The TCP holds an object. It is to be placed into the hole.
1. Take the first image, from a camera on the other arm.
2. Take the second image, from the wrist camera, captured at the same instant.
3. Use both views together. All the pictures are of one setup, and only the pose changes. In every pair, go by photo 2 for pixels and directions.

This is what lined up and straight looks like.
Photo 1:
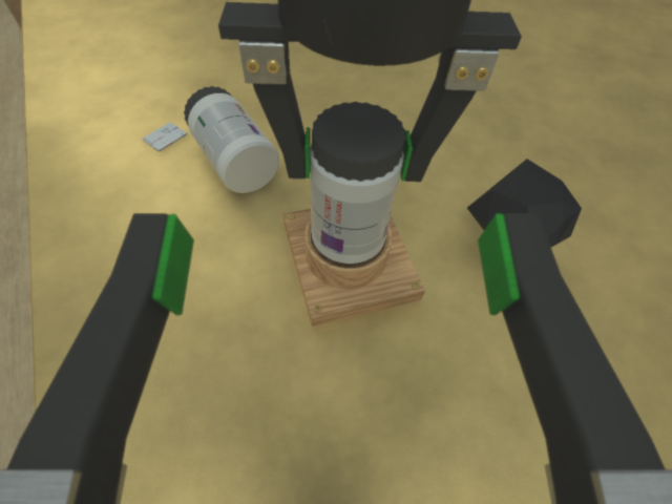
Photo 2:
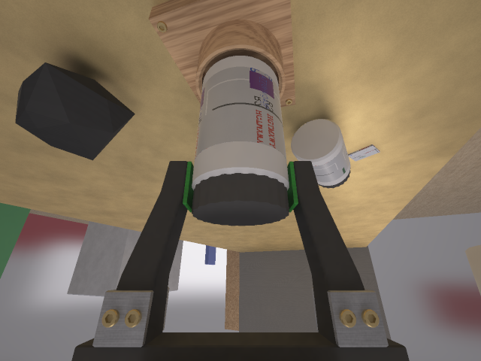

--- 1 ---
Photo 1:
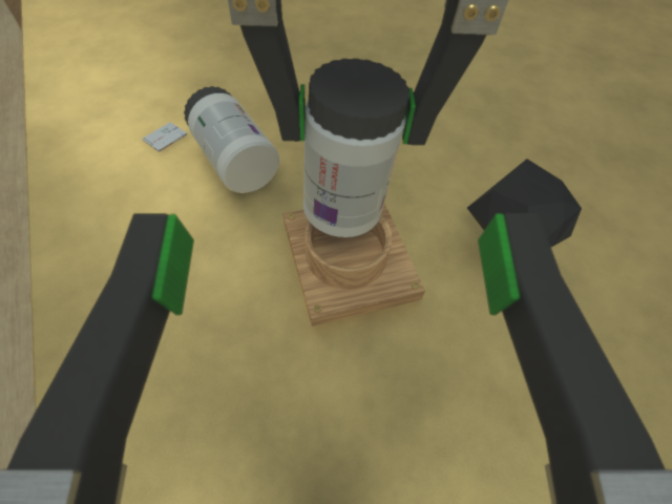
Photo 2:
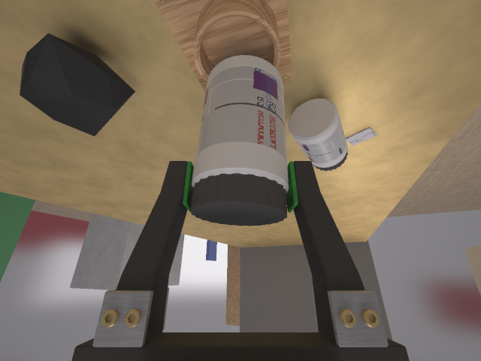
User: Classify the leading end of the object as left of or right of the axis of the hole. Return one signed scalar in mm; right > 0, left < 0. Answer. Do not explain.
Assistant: 5.2

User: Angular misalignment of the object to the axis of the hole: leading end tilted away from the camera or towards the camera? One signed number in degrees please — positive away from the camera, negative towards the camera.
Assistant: 0

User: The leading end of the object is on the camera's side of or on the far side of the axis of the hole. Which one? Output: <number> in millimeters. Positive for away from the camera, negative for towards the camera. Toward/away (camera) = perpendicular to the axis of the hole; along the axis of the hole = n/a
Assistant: 4.7

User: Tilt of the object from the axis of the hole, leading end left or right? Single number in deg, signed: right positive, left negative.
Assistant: 3
